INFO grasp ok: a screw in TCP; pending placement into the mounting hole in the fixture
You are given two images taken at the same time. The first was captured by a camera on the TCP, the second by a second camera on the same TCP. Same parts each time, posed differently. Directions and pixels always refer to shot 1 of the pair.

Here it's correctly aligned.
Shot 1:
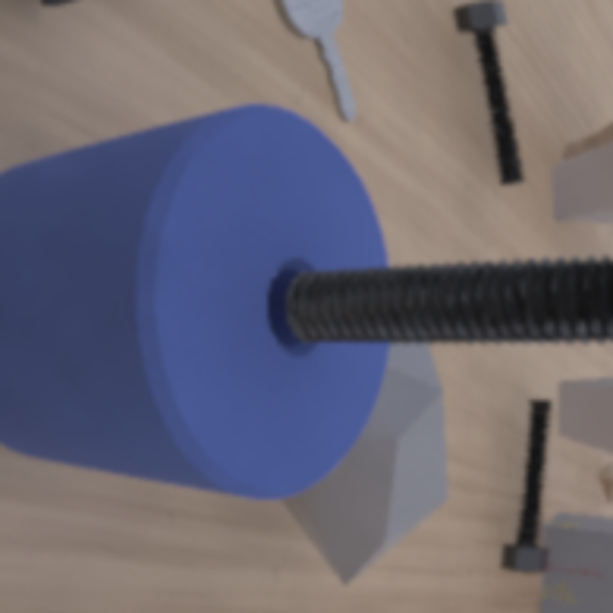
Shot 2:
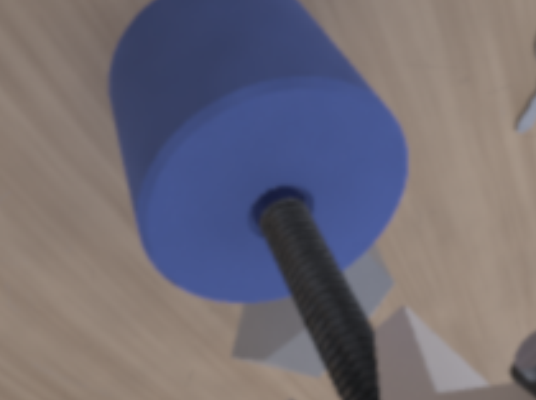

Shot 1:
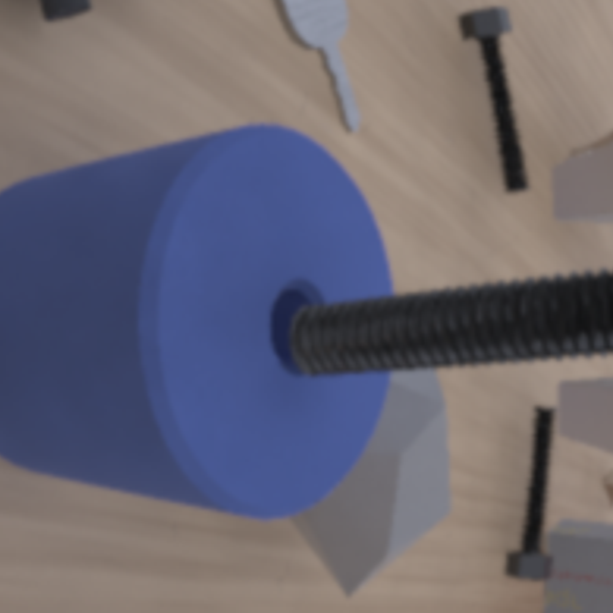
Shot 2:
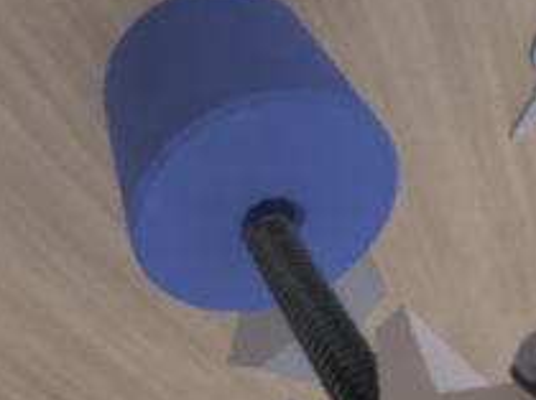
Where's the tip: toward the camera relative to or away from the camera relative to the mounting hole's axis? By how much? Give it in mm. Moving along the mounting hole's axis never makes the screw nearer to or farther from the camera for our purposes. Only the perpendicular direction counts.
away, 0.3 mm
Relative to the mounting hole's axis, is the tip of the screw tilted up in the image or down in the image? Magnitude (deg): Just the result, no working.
down, 5°
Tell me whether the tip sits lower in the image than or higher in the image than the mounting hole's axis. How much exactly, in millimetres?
lower, 1.8 mm
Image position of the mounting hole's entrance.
(301, 327)

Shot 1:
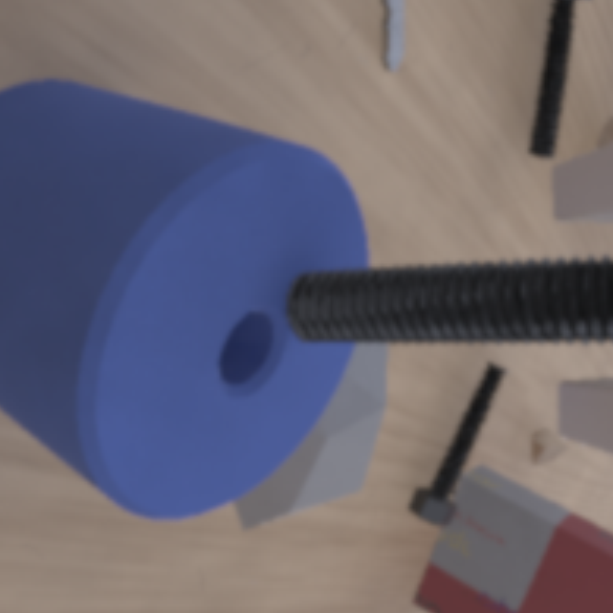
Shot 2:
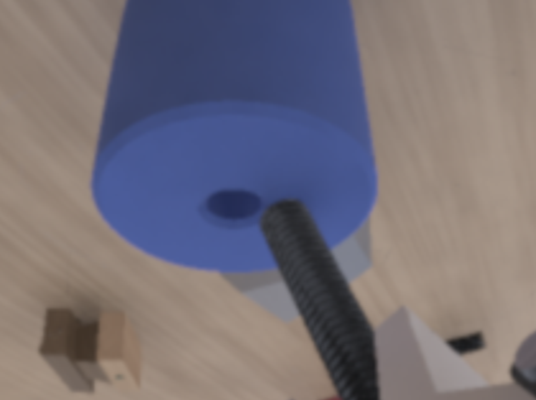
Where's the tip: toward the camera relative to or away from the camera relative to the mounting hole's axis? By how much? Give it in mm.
away, 3.7 mm
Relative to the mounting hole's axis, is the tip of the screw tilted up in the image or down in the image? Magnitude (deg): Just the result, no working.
down, 20°
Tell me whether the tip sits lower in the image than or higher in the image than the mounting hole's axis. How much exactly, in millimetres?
higher, 8.6 mm
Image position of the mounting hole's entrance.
(253, 352)

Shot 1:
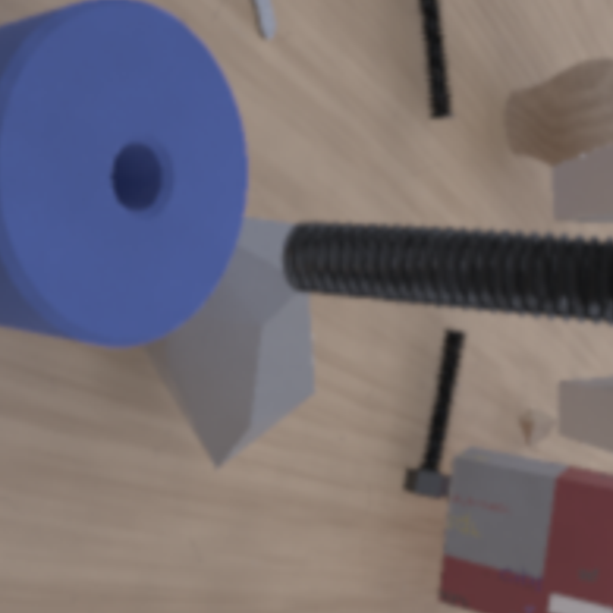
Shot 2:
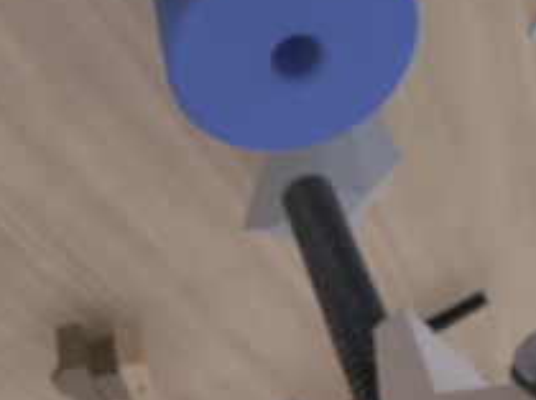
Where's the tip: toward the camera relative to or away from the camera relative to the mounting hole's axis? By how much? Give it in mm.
away, 3.5 mm
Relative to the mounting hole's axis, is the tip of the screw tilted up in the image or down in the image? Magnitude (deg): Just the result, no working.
0°
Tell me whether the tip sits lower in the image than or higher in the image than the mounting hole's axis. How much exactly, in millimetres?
lower, 10.9 mm
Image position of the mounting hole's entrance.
(143, 176)

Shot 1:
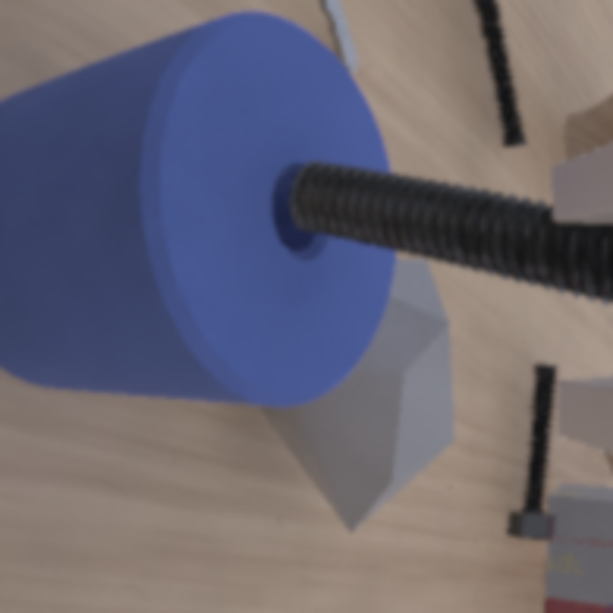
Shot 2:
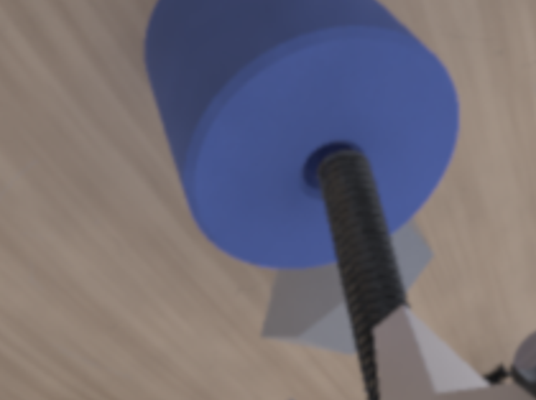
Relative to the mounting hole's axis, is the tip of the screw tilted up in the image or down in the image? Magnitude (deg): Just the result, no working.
up, 15°
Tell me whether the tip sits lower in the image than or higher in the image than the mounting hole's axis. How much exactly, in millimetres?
higher, 2.1 mm
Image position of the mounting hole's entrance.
(302, 211)

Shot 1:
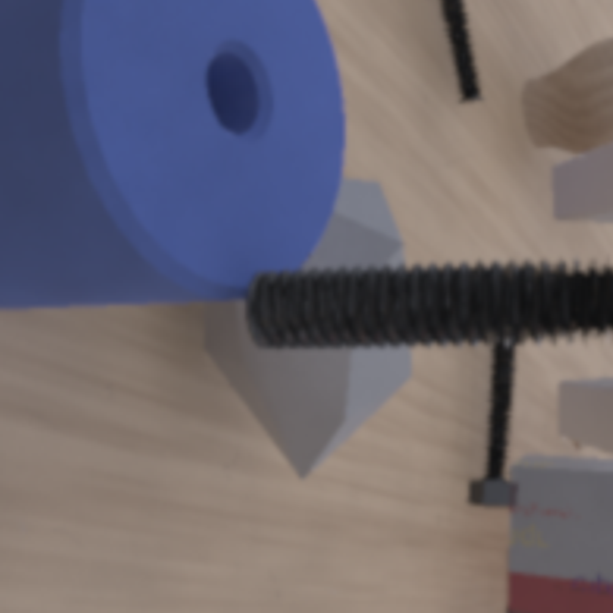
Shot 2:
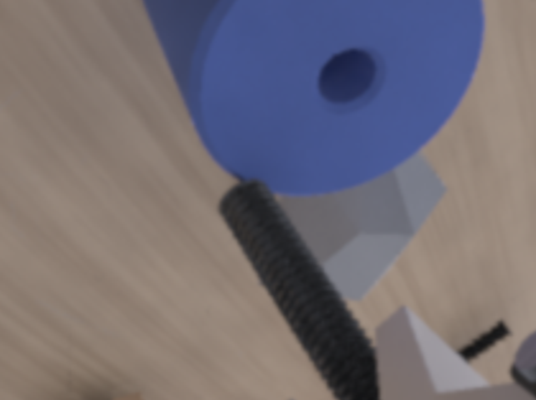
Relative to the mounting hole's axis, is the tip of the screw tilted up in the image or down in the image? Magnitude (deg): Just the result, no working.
up, 2°
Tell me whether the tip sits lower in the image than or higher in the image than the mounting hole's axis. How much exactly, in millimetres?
lower, 27.3 mm
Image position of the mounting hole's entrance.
(241, 91)
